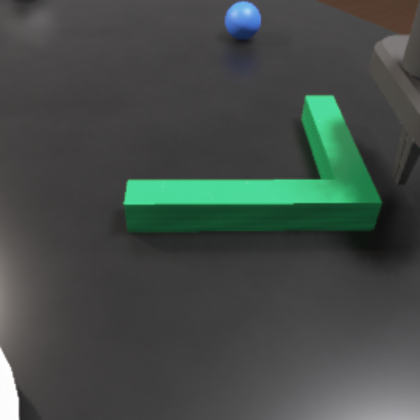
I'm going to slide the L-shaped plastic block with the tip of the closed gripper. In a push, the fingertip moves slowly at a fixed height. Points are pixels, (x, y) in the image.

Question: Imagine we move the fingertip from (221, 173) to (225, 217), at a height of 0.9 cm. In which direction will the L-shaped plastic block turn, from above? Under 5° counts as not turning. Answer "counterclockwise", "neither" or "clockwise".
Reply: counterclockwise

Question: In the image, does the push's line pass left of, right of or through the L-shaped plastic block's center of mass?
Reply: Left of it

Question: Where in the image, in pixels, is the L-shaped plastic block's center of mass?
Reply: (288, 178)

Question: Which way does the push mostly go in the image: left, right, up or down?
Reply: down
